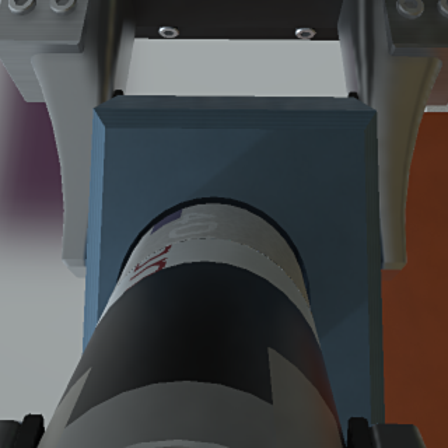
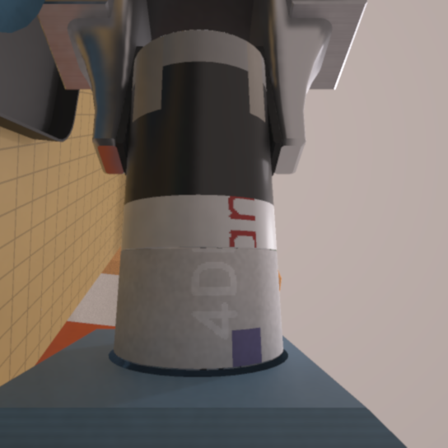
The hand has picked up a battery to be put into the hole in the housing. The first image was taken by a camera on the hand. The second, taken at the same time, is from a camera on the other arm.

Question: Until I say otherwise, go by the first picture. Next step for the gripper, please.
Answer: It's lined up and straight, so push it straight in.
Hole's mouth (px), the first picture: (212, 300)
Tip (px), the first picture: (212, 301)
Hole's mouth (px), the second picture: (198, 350)
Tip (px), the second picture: (198, 348)
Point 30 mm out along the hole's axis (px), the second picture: (199, 166)
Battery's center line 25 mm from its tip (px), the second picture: (199, 191)
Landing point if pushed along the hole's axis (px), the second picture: (198, 350)
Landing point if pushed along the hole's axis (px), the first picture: (212, 300)
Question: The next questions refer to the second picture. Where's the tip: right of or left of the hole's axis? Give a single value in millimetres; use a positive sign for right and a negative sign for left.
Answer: 0.0
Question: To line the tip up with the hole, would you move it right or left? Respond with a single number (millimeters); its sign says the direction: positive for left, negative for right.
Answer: 0.0
